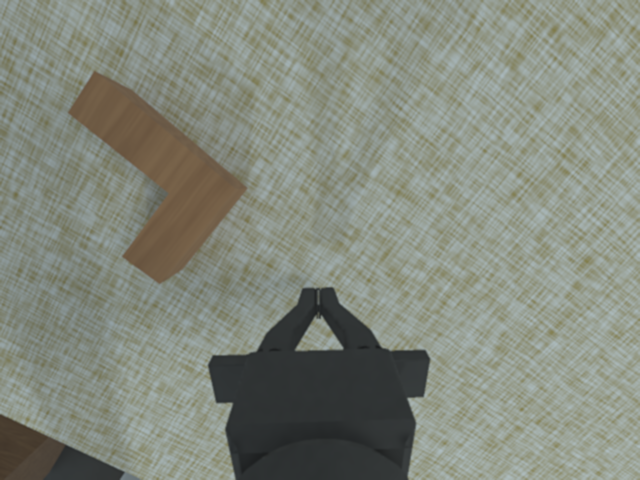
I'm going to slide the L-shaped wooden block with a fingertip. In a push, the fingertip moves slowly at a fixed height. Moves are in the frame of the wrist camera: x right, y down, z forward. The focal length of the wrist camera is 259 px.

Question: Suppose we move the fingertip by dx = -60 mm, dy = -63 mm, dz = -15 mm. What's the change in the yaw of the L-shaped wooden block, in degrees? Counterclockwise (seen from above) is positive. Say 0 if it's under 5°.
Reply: 10
